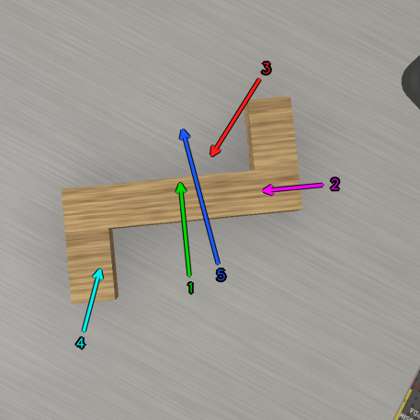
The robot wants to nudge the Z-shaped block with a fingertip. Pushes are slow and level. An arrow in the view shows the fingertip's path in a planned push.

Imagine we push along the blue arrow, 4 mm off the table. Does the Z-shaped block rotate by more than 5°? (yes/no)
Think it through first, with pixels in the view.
The push goes from (217, 263) to (182, 130).
In the view, it goes mostly up.
The center of mass is at (181, 200).
The push's line passes right of the center of mass.
Pushing up, right of the center of mass, turns it counterclockwise.
Answer: yes
